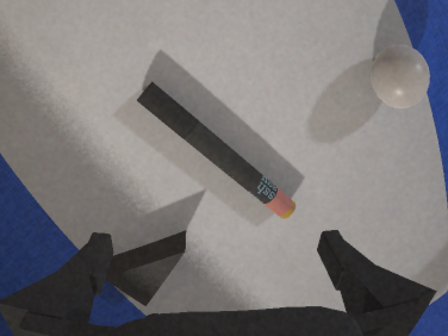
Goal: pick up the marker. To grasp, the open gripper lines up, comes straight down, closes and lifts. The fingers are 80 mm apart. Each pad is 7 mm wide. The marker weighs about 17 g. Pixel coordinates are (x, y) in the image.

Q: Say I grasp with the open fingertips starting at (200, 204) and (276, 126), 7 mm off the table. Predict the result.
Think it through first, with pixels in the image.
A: Way in: clear.
The fingers overlap it by 9 mm from their tips.
Width at the pads: 15 mm
Once gripped, the pads press on it head-on.
Weight: about 17 g
Center of mass: (222, 156), 15 mm horizontally from the middle of where it's gripped
The pads can hold that.
Answer: It's held firmly, and lifts cleanly.
